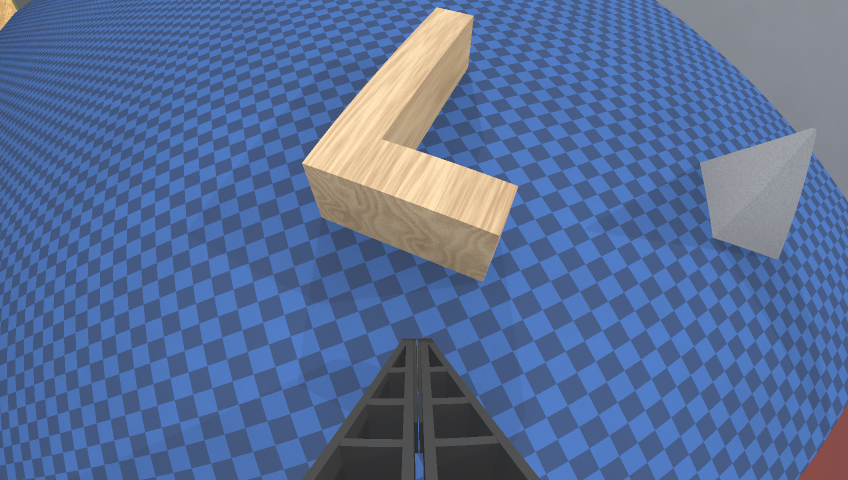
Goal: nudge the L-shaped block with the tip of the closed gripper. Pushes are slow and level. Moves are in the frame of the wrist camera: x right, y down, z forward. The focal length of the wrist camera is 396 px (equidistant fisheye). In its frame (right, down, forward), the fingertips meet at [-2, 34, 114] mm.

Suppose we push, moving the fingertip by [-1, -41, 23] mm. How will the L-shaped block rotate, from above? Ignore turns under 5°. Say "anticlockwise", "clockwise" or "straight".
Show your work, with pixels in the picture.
The push goes from [417, 353] to [416, 219].
In the picture, it goes mostly up.
The center of mass is at [412, 127]. Projected to the push's height, it's at [412, 140].
The push's line passes through the center of mass.
Pushing up, through the center of mass, slides it with almost no turn.
Answer: straight
